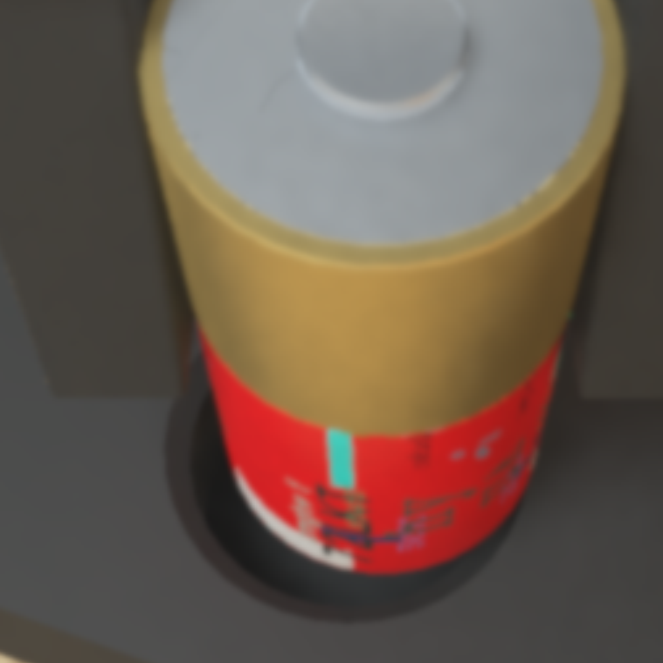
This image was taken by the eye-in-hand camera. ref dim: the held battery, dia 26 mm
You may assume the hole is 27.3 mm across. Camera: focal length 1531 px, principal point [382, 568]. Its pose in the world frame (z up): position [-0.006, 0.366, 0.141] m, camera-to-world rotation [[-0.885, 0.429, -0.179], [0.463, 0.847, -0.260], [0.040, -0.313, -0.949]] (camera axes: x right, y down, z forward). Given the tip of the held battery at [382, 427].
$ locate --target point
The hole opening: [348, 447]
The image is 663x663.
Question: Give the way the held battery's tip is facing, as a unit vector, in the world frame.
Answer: [-0.04, 0.02, -1.00]
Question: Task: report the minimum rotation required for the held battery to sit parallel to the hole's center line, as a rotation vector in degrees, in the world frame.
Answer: [-1, -2, 0]
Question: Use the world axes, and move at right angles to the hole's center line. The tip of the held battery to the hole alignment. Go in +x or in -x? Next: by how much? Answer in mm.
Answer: 2.9 mm +x
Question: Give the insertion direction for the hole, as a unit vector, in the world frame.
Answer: [0.00, 0.00, -1.00]
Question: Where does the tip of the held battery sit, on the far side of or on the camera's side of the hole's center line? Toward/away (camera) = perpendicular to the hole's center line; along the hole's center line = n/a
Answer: Far side
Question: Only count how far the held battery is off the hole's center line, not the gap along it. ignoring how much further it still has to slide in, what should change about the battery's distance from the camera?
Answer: make it closer
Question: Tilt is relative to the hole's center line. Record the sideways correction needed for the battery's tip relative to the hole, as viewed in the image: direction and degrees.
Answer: Left, 2°
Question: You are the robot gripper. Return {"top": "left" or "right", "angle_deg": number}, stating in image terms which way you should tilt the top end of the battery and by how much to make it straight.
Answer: {"top": "right", "angle_deg": 2}
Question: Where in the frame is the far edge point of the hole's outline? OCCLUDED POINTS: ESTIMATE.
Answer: [359, 305]
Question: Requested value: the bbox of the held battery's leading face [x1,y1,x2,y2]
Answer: [229, 291, 535, 572]
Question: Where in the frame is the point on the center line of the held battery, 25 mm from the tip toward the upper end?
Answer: [382, 281]
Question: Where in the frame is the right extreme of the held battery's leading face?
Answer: [536, 436]
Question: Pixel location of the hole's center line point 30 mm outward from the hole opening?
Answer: [356, 272]
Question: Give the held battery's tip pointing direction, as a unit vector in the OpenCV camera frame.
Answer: [0.00, 0.31, 0.95]
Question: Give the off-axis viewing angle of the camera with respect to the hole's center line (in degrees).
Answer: 23
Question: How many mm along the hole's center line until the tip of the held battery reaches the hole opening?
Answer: 2.3 mm
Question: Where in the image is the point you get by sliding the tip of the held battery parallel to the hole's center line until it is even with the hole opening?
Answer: [381, 438]
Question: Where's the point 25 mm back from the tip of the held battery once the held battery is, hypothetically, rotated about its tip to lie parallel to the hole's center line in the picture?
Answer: [397, 281]
